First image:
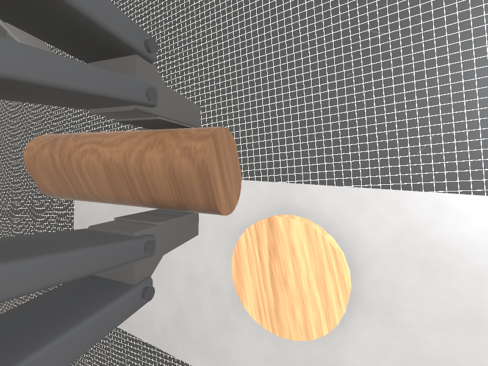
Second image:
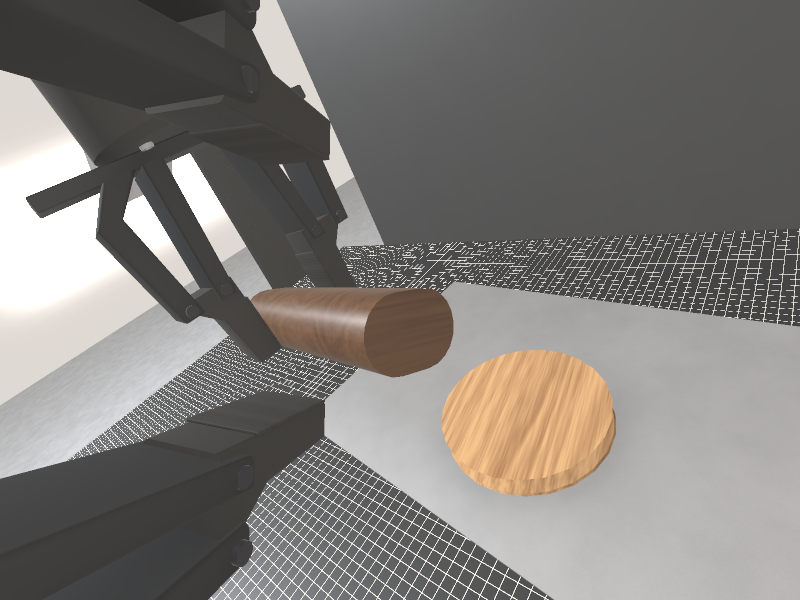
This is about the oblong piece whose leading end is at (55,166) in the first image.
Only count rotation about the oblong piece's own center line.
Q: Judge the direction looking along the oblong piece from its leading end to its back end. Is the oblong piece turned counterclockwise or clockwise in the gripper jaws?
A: Clockwise
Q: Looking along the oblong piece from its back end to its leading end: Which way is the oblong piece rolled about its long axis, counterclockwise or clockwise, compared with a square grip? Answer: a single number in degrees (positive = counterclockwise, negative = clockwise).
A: 27
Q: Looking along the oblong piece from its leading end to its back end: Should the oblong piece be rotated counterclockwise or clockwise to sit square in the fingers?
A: Counterclockwise
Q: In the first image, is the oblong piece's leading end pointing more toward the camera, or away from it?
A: Away
